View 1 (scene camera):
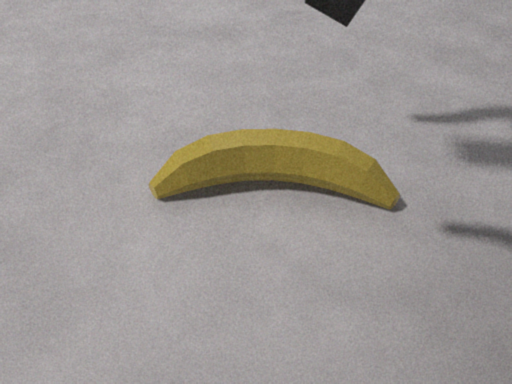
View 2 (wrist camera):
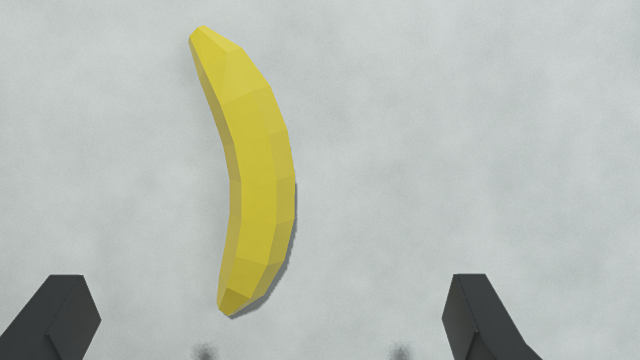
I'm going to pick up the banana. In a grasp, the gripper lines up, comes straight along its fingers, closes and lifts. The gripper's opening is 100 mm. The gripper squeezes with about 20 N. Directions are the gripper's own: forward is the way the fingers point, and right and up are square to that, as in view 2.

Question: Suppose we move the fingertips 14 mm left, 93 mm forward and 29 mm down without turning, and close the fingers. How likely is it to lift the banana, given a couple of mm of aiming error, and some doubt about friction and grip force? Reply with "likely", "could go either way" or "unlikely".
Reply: could go either way

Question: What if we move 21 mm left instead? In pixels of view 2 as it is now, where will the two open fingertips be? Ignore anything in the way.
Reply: (15, 298) and (372, 297)

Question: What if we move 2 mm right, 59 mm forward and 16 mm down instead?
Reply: (169, 213) and (408, 213)

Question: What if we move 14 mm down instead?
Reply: (106, 331) and (438, 328)

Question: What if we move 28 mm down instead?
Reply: (117, 357) and (431, 355)
